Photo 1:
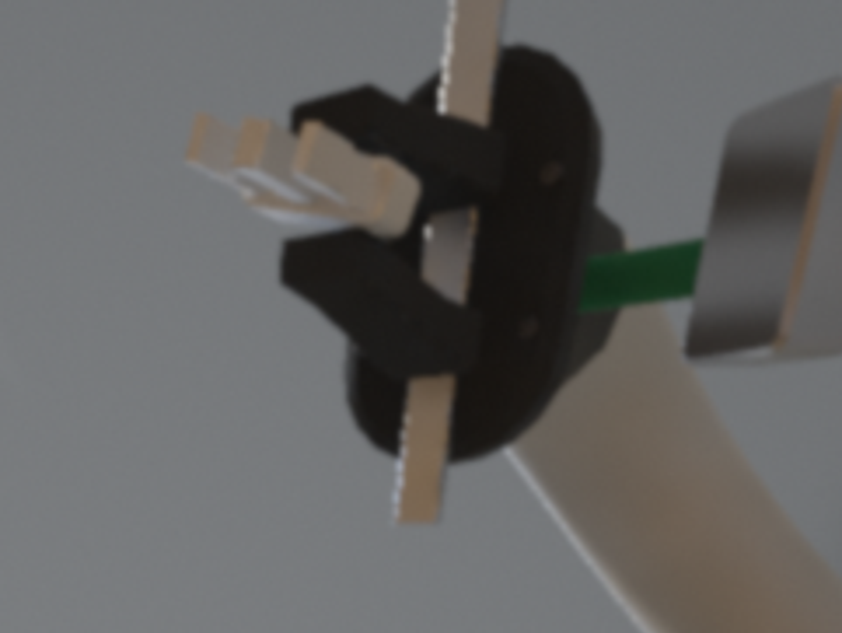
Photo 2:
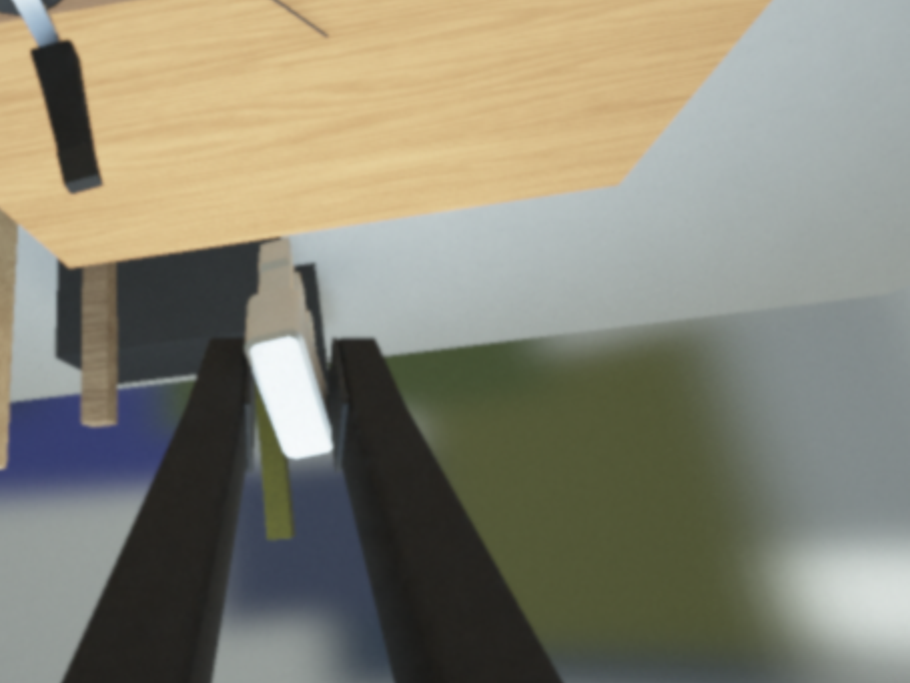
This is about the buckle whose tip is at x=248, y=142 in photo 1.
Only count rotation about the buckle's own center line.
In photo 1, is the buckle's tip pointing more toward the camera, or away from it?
toward

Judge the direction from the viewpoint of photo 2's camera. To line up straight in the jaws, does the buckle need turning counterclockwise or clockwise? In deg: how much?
clockwise, 15.8°
